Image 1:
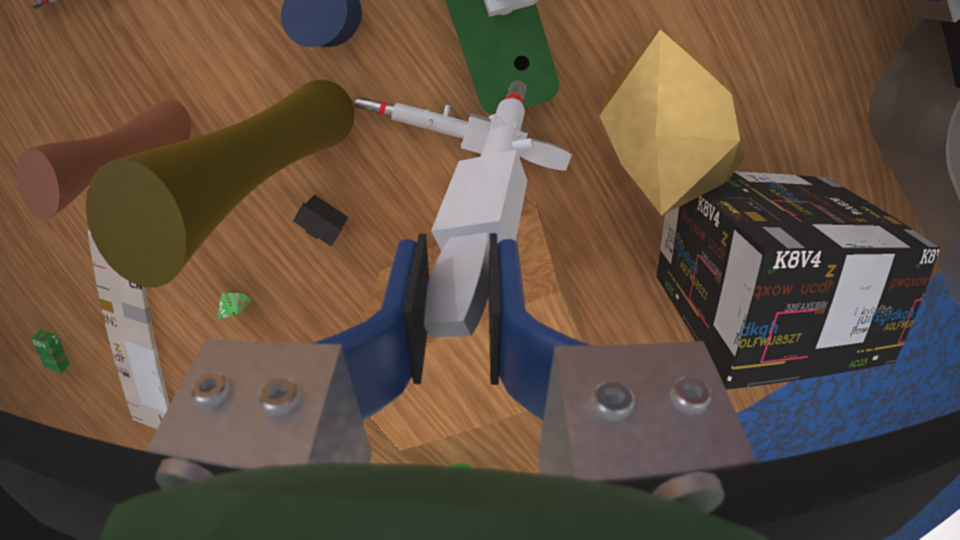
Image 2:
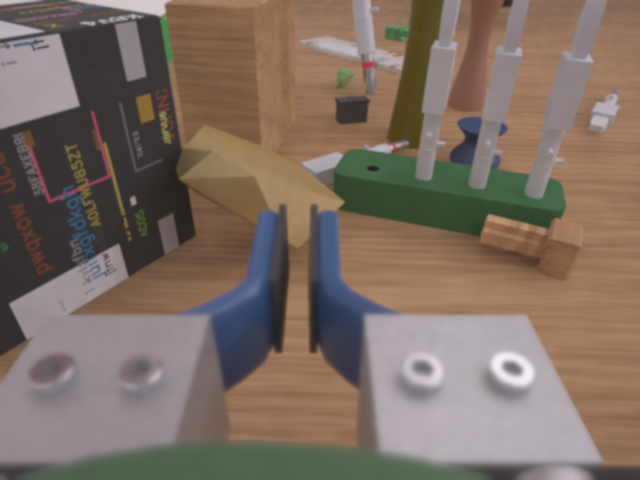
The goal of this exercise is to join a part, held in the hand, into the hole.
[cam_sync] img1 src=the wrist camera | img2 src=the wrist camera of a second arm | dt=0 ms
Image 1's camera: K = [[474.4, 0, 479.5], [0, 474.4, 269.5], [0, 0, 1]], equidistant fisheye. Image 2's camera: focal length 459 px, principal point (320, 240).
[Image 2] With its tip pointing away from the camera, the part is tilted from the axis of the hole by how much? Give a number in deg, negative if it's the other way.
-18.4

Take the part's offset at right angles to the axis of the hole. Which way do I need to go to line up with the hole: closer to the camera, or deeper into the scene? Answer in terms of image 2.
Closer to the camera.

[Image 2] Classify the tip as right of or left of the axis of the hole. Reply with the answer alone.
left
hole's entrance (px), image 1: (521, 63)
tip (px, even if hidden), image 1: (518, 86)
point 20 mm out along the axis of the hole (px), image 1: (526, 66)
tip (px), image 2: (371, 94)
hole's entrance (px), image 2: (372, 168)
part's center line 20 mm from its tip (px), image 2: (365, 41)
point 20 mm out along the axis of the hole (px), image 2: (377, 123)
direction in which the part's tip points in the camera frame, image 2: [0.14, 0.95, 0.26]
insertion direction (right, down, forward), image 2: [-0.02, 0.82, 0.57]
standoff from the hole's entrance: 29.5 mm
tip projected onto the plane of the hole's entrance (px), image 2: (365, 162)
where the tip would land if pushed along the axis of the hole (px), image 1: (512, 78)

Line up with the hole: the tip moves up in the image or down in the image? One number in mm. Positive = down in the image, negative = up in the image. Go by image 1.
-5.5

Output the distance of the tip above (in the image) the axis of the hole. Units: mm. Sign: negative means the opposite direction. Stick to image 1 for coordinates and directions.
-5.5
